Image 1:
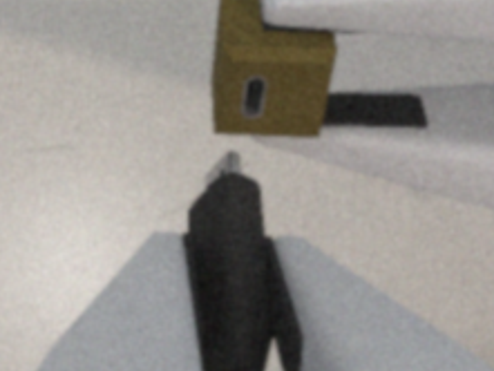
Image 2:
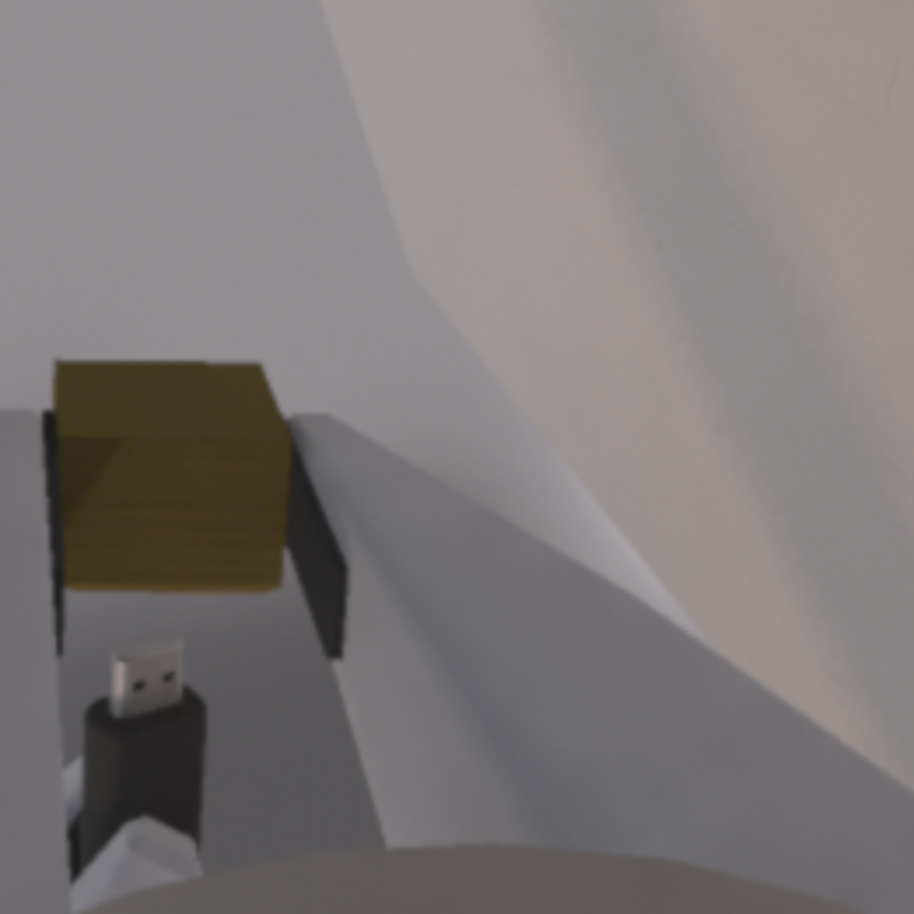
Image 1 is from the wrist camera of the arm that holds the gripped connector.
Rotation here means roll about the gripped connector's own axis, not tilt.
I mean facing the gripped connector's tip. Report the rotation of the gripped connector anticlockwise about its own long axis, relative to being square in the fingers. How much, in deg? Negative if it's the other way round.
28
